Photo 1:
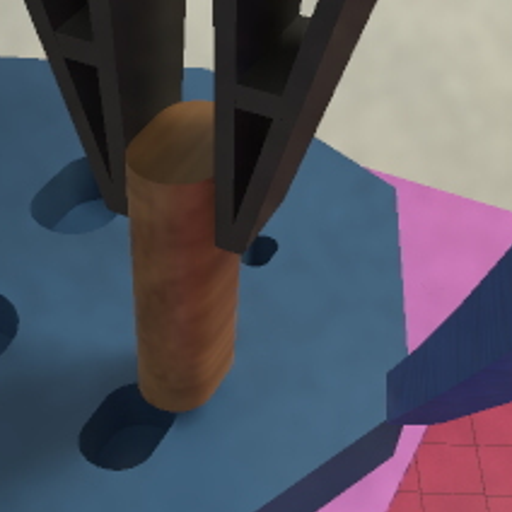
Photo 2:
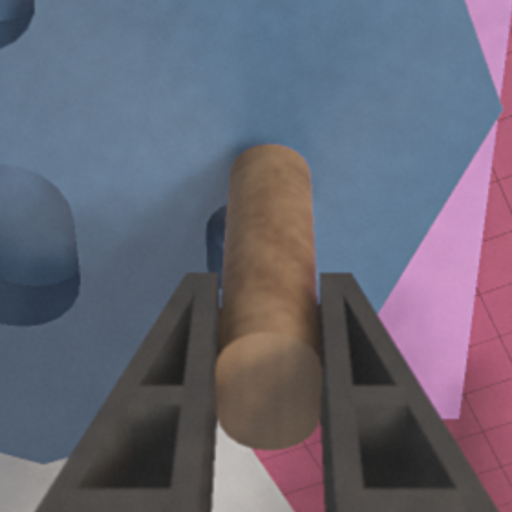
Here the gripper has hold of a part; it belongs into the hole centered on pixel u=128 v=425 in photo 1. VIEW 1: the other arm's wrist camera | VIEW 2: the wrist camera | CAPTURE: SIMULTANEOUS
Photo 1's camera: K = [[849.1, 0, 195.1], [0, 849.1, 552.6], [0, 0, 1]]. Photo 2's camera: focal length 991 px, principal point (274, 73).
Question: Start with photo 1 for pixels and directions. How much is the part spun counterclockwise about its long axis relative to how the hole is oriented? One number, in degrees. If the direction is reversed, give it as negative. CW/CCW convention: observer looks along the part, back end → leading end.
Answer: 0
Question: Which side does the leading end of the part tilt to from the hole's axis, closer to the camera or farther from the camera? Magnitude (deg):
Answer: 0 degrees
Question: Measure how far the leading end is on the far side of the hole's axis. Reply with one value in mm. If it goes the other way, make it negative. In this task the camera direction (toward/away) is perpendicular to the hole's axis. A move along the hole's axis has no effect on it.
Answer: 10.9
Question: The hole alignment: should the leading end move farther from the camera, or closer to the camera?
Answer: Closer
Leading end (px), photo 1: (186, 369)
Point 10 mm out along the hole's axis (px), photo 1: (125, 389)
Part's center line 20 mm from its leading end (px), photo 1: (187, 289)
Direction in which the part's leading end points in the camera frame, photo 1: [-0.01, 0.54, 0.84]
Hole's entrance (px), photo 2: (245, 250)
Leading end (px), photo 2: (270, 197)
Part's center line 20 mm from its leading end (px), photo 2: (269, 266)
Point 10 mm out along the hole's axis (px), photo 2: (243, 283)
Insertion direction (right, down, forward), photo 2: [0.00, -0.47, 0.88]
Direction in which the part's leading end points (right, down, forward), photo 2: [0.00, -0.47, 0.88]
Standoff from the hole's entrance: 3.8 mm
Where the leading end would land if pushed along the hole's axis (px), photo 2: (270, 185)
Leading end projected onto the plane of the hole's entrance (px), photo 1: (186, 383)
